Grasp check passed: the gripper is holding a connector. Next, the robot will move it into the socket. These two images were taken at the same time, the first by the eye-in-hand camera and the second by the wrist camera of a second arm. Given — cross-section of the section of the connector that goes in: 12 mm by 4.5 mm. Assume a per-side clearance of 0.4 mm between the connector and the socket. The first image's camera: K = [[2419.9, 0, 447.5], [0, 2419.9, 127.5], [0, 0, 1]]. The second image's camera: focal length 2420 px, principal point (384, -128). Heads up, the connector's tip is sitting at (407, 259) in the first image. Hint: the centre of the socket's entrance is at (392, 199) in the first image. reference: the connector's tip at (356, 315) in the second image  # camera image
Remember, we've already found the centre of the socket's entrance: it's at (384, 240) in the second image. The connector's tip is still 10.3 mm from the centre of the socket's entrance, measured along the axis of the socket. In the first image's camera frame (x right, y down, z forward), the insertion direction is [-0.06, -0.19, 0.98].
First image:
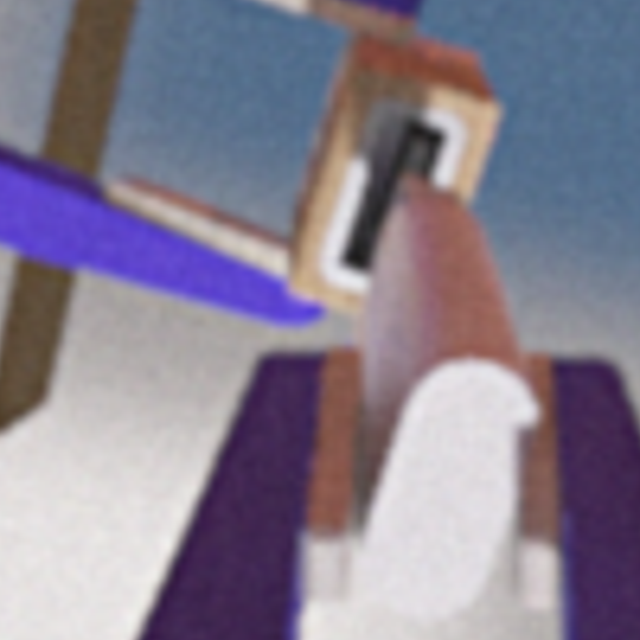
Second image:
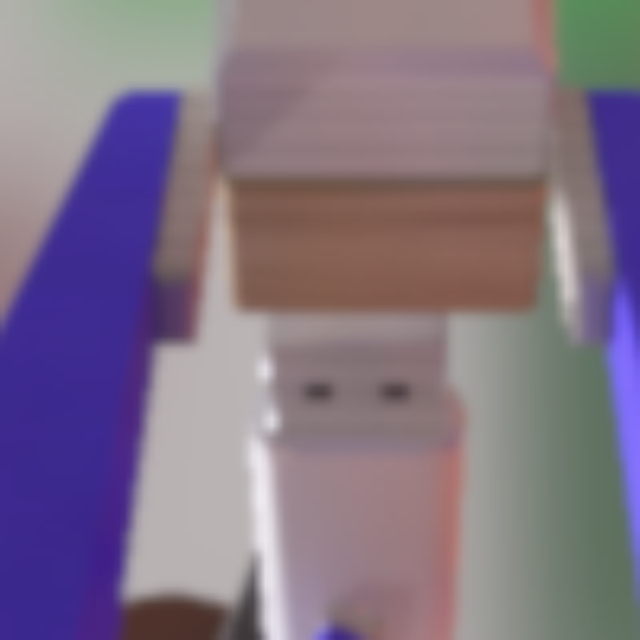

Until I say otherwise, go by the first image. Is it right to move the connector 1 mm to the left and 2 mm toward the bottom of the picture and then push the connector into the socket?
No. That move goes the wrong way. Shift the connector 1 mm to the left and 2 mm toward the top of the picture. Then guide it straight in.
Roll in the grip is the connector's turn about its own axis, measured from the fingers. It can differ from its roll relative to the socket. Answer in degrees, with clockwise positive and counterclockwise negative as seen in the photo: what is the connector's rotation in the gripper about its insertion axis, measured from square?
+16°
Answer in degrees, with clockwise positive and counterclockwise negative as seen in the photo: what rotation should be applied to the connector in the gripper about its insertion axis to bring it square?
-16°
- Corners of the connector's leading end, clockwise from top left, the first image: (402, 171), (463, 189), (411, 346), (351, 328)
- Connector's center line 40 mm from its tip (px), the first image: (438, 436)
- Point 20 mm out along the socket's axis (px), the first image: (403, 264)
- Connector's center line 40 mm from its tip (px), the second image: (361, 602)
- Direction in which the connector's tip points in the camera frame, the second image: [0.00, -0.69, -0.72]
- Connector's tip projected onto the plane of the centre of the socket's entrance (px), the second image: (355, 223)
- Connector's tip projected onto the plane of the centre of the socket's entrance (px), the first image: (401, 226)
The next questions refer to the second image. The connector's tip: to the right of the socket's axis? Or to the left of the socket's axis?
Left
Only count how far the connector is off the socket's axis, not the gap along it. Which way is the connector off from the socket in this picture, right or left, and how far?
Left, 2 mm
